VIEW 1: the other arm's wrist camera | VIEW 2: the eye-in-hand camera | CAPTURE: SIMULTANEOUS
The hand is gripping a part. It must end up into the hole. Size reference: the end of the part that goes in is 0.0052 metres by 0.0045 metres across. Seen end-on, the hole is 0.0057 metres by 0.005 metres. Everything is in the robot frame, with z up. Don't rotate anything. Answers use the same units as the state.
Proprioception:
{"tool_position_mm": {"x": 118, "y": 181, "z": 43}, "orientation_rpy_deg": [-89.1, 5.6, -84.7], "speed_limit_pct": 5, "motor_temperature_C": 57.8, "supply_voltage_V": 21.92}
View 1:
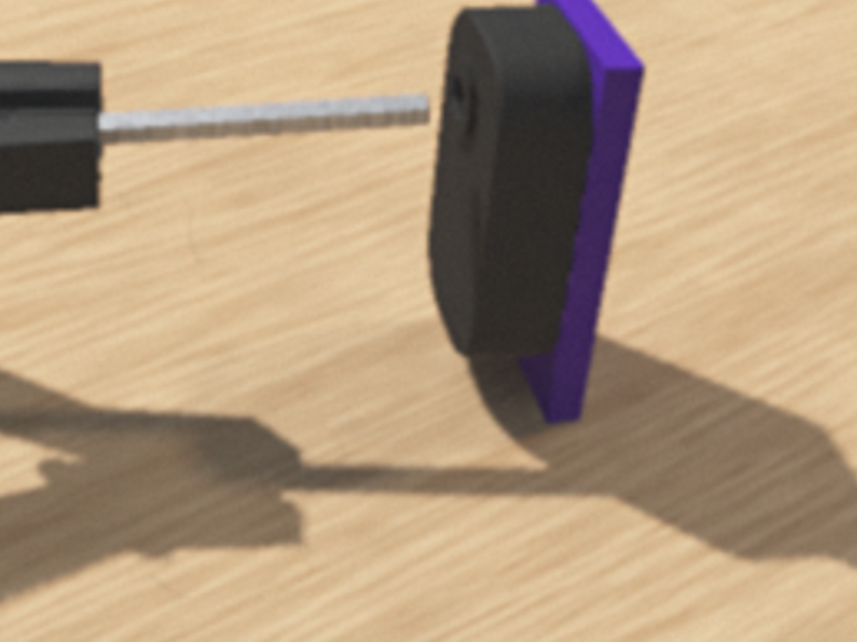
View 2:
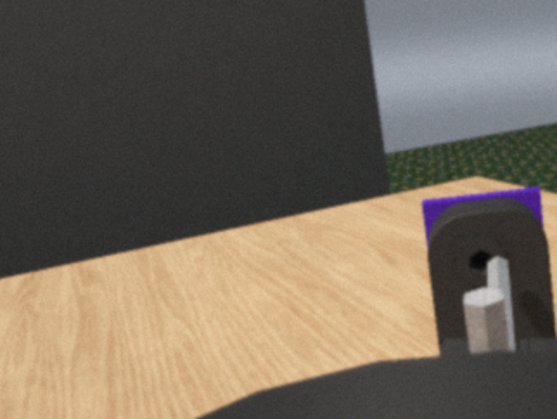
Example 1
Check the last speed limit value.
5%
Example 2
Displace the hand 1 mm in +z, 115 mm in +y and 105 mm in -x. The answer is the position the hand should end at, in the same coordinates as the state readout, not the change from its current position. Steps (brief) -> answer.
Now at {"x": 118, "y": 181, "z": 43}
Move by {"x": -105, "y": 115, "z": 1}
x: 118 - 105 = 13
y: 181 + 115 = 296
z: 43 + 1 = 44
So: {"x": 13, "y": 296, "z": 44}
